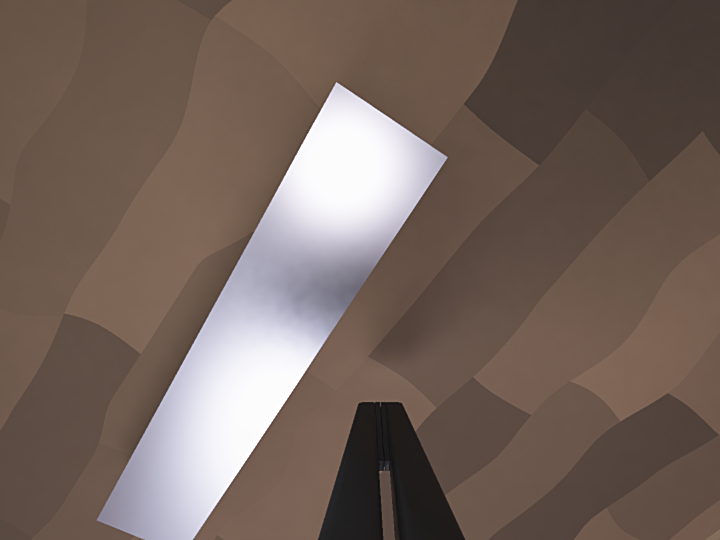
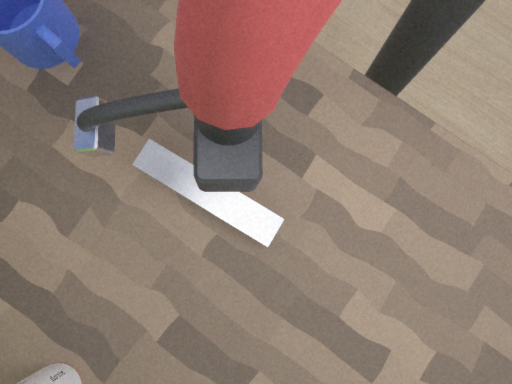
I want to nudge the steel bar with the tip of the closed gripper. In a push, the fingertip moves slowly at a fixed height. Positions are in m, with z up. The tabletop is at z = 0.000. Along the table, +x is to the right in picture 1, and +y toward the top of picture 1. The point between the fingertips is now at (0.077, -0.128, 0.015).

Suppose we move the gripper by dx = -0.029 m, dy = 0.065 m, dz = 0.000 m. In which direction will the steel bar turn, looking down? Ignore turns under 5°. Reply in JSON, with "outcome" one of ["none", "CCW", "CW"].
{"outcome": "CCW"}

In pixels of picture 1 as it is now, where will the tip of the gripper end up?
(286, 224)

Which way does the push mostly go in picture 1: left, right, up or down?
up

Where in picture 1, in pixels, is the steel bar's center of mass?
(252, 350)

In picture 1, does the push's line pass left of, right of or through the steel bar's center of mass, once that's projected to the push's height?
Right of it
